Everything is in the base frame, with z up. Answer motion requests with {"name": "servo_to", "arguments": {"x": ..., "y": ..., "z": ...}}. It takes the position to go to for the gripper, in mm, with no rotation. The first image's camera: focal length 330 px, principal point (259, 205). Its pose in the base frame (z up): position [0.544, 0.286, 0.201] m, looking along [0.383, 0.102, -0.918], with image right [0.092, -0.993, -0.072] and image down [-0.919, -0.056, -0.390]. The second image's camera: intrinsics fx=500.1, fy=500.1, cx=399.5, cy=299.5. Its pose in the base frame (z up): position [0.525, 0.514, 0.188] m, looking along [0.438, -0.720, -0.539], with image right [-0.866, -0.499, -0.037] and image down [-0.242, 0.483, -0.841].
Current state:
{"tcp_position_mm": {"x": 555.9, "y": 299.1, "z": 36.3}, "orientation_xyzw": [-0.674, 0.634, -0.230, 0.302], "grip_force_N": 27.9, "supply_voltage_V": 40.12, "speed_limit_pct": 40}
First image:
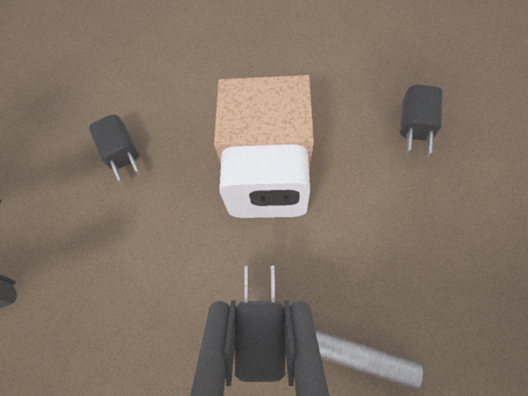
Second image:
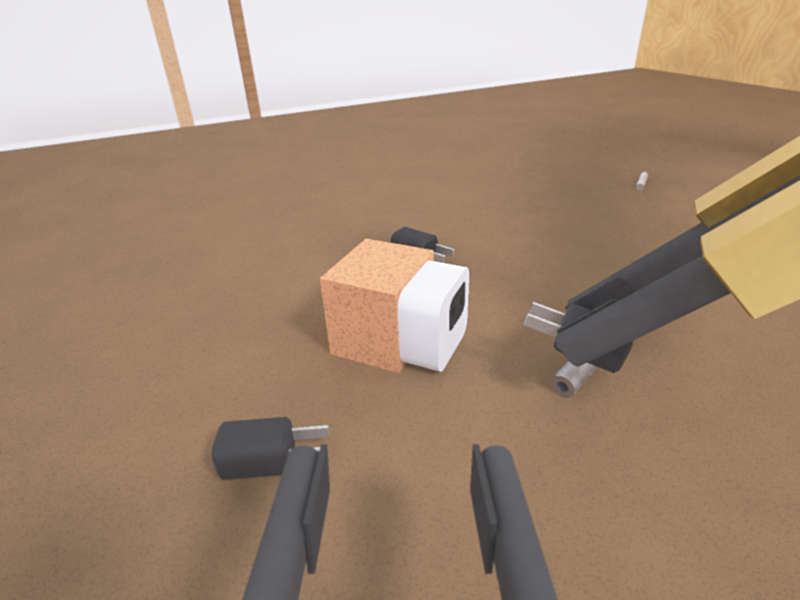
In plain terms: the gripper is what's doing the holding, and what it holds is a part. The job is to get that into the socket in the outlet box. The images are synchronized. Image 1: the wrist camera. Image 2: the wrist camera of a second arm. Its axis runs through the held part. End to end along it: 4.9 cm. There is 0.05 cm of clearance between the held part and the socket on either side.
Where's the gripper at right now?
{"x": 555.9, "y": 299.1, "z": 36.3}
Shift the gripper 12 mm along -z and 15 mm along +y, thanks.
{"name": "servo_to", "arguments": {"x": 555.9, "y": 314.1, "z": 24.3}}
